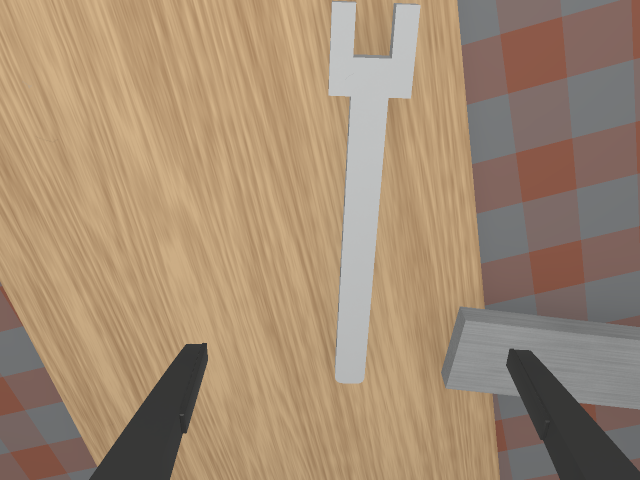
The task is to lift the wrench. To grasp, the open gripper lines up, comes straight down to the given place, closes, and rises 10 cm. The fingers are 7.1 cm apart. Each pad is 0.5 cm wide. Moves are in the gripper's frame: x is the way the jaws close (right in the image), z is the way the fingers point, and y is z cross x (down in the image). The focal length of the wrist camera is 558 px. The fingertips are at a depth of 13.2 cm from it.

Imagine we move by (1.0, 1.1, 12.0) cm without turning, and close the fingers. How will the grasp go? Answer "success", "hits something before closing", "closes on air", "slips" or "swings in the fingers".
closes on air

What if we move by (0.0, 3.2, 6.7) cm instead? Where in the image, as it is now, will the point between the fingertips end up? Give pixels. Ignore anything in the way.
(343, 311)

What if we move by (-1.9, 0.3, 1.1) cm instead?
(282, 335)

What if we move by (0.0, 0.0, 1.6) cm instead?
(354, 315)

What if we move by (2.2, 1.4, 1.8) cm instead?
(431, 355)

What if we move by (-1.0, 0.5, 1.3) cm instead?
(316, 337)

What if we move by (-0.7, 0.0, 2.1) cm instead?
(325, 305)
